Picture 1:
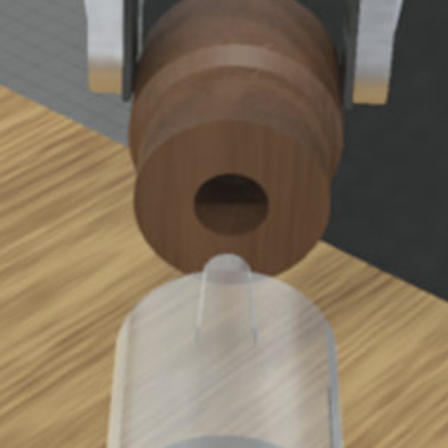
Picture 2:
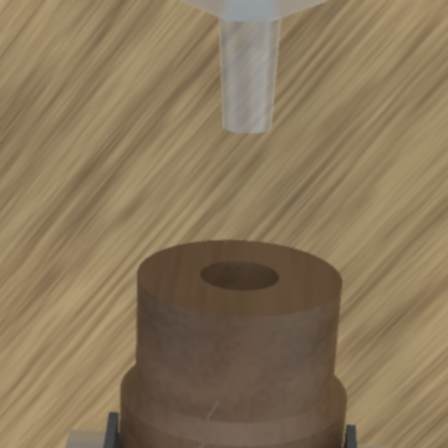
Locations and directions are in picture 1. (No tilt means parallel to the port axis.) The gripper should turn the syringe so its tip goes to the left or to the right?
So the tip goes to the right.

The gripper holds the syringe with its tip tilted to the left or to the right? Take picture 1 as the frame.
The tip is tilted to the left.

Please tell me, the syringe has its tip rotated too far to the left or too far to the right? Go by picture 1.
Too far to the left.

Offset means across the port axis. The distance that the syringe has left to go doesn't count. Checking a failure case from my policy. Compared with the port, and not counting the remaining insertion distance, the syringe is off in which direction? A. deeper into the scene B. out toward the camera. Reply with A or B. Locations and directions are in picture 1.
B

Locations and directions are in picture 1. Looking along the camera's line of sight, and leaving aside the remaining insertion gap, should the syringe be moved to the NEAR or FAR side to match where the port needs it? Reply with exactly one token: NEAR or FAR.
FAR
